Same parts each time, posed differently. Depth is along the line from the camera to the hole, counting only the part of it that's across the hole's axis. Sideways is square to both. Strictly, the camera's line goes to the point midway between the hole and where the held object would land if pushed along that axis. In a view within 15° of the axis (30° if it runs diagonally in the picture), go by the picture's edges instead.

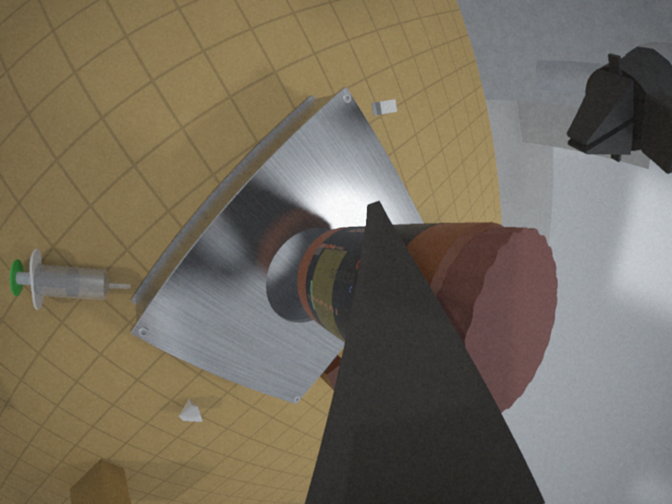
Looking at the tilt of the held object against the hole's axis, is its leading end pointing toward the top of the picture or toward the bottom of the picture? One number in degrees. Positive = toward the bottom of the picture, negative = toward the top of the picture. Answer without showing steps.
6
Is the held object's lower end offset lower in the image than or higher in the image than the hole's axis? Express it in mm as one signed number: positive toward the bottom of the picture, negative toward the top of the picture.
-10.3
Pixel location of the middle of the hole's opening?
(313, 277)

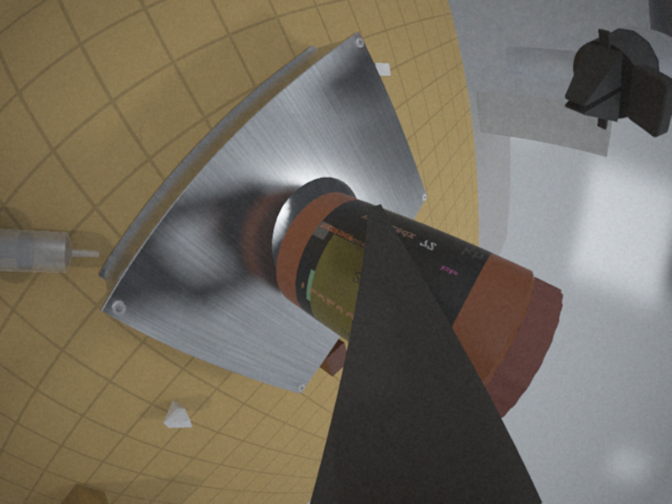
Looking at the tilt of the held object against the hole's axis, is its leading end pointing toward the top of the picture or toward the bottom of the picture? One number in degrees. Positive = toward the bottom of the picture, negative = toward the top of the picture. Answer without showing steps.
-5
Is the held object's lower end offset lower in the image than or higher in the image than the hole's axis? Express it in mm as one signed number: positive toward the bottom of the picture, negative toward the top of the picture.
6.6
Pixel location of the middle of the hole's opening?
(322, 236)

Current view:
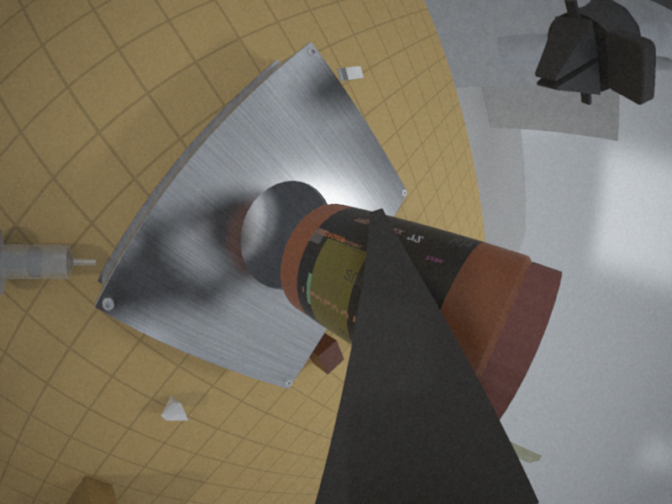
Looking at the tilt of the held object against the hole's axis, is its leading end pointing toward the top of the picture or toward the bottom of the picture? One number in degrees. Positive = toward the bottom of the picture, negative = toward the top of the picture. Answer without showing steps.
-3
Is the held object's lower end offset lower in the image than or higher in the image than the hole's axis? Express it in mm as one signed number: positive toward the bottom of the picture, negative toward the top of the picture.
5.6
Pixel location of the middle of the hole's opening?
(291, 236)

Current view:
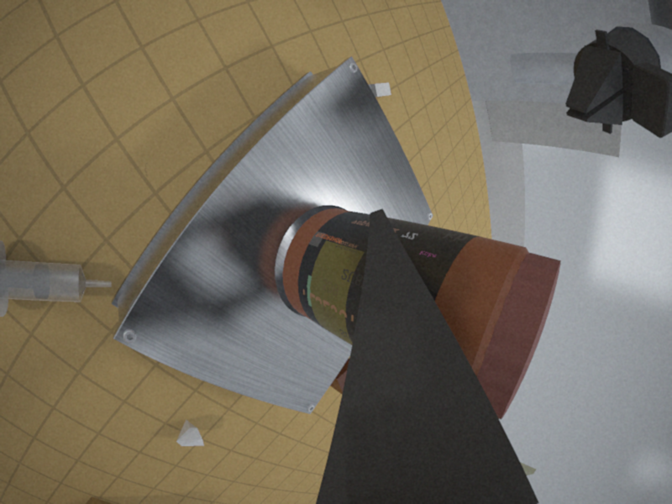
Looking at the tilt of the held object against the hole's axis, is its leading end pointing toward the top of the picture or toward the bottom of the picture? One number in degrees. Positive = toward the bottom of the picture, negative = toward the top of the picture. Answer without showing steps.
0
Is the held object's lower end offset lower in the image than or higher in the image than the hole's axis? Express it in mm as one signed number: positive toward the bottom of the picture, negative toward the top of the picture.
0.0
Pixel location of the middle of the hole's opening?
(325, 262)

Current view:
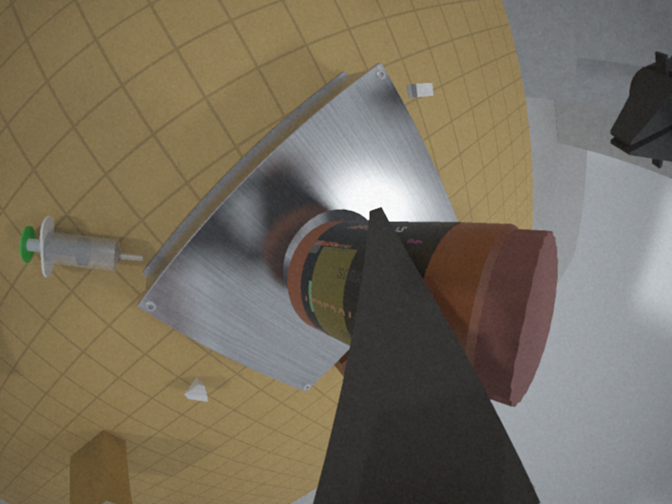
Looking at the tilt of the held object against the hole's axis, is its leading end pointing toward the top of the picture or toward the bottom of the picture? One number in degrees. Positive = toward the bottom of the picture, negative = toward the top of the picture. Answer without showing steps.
18
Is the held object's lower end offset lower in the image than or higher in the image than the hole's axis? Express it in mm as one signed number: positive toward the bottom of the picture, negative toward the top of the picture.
6.7
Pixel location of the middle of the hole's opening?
(334, 261)

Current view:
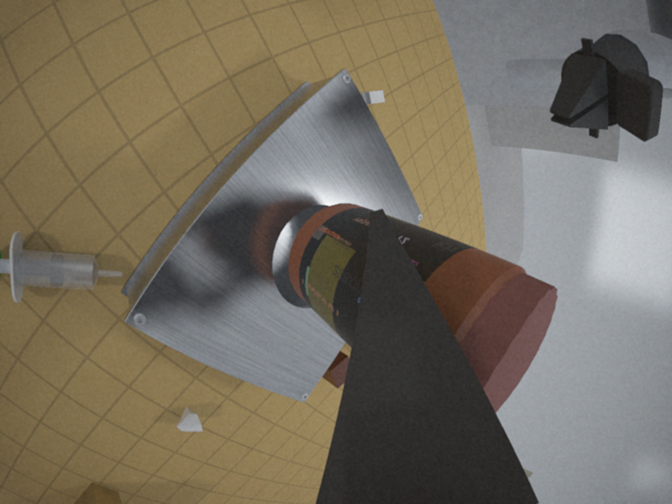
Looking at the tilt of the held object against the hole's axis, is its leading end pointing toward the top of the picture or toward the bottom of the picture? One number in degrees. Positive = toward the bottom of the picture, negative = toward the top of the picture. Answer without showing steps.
-8
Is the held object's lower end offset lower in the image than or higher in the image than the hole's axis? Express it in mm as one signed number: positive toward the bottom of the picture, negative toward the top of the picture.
-4.8
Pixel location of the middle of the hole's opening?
(319, 258)

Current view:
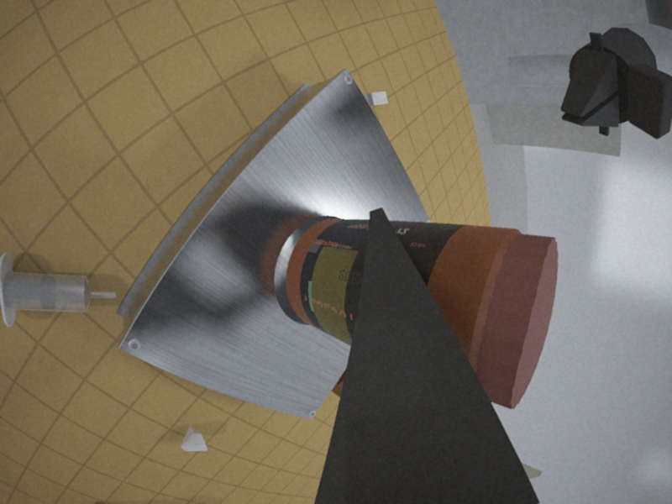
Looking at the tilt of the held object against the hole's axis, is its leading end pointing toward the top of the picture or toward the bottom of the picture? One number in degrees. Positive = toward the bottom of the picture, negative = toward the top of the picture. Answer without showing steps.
4
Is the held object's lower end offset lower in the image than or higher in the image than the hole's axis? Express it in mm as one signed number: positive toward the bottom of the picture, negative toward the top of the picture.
-0.9
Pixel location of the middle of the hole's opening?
(323, 272)

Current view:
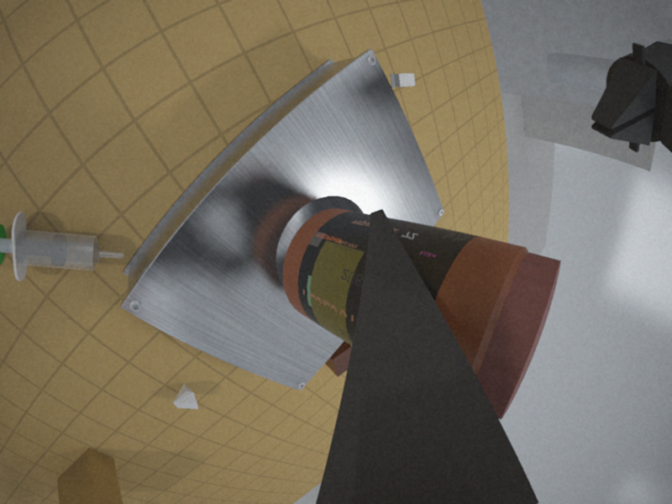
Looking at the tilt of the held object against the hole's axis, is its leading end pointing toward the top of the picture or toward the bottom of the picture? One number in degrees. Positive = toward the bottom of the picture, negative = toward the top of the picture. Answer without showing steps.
9
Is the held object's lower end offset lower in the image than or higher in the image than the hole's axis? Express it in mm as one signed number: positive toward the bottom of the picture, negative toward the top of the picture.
5.9
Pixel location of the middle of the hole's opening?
(327, 250)
